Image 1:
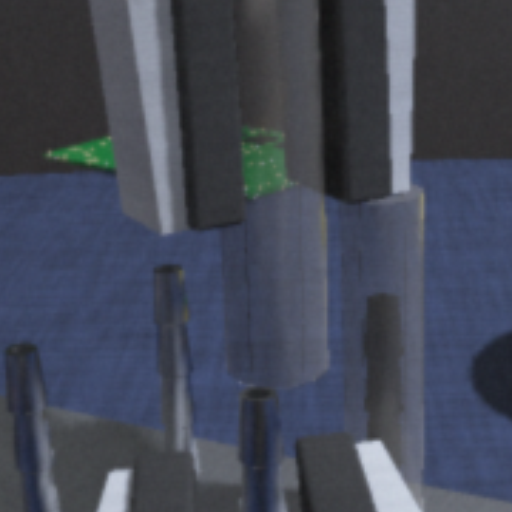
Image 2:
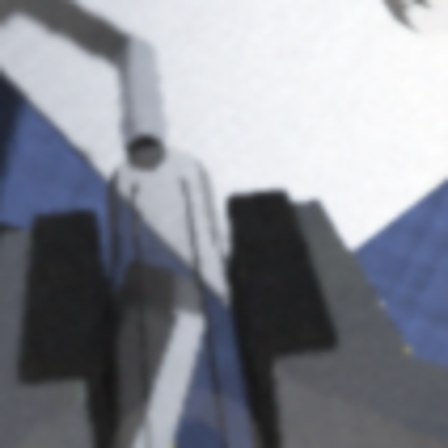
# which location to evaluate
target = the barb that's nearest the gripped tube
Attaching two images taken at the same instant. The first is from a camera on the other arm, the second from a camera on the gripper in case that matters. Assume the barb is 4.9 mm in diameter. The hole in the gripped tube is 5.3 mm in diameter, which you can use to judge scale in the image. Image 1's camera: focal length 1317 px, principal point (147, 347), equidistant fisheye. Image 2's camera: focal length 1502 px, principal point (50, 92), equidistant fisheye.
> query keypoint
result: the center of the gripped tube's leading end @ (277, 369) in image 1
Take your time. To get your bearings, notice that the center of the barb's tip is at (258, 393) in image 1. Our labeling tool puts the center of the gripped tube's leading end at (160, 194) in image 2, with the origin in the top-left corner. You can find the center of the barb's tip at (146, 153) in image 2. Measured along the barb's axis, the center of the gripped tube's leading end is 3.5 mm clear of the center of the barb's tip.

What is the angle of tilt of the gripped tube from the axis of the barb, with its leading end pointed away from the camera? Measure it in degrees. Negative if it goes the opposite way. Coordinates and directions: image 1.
1
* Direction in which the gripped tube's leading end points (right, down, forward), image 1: [0.07, 0.92, 0.38]
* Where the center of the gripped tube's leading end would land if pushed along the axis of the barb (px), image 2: (158, 179)
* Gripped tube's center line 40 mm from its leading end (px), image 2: (185, 432)
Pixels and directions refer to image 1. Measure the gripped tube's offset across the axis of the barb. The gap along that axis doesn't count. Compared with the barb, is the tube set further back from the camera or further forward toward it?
Further forward
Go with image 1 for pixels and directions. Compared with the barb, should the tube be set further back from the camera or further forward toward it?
Further back
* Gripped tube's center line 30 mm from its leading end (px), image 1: (265, 65)
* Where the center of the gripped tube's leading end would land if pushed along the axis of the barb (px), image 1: (278, 401)
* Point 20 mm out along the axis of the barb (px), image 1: (249, 201)
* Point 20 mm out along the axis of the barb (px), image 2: (154, 242)
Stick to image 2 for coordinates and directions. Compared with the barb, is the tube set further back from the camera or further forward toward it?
Further back
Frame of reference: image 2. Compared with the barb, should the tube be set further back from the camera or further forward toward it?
Further forward
